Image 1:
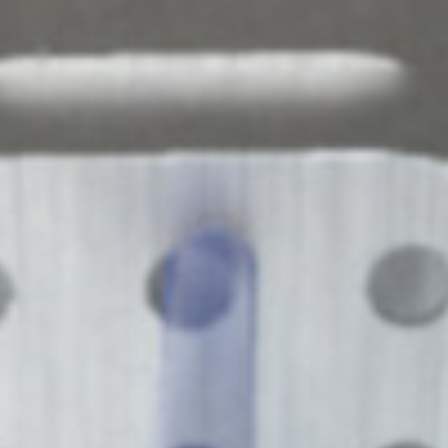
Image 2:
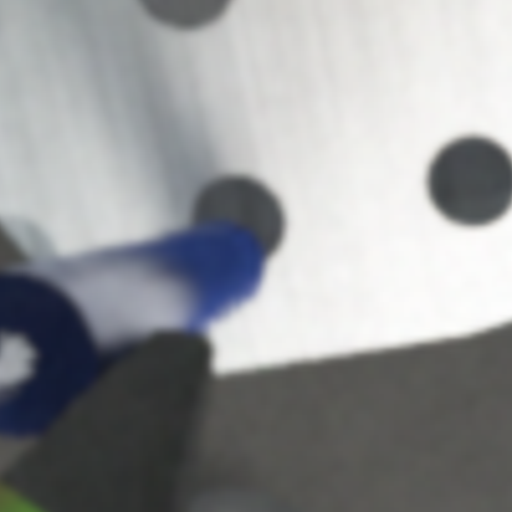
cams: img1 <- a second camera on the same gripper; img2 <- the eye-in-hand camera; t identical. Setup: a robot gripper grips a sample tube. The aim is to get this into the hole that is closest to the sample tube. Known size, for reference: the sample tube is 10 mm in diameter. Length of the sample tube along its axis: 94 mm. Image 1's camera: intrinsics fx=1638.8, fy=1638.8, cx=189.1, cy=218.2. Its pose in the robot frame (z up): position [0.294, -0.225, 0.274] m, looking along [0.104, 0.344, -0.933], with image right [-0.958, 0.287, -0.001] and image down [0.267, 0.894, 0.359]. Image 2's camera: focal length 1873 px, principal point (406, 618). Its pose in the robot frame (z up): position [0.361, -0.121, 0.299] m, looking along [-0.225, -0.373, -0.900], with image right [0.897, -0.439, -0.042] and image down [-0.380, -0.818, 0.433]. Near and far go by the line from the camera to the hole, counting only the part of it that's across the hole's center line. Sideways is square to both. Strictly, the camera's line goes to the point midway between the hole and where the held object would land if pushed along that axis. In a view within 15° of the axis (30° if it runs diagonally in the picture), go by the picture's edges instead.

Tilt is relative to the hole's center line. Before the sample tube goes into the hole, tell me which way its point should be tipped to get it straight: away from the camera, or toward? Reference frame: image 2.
Toward

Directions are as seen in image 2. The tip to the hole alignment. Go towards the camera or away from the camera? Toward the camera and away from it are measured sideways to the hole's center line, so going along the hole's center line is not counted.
towards

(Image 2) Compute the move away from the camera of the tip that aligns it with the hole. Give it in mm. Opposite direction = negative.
-4.9

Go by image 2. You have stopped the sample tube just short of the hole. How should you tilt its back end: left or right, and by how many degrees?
Right, 5°
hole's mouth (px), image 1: (190, 290)
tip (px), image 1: (212, 259)
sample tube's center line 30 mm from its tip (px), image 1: (204, 430)
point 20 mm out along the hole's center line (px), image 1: (190, 366)
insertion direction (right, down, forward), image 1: [0.00, -0.36, 0.93]
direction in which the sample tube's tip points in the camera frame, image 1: [0.04, -0.54, 0.84]
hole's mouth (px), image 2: (239, 222)
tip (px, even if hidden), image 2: (222, 267)
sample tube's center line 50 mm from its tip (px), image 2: (142, 301)
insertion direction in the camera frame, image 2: [0.04, -0.43, 0.90]
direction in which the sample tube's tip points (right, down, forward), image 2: [0.04, -0.24, 0.97]
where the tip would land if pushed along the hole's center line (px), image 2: (223, 264)
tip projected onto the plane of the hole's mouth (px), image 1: (212, 256)
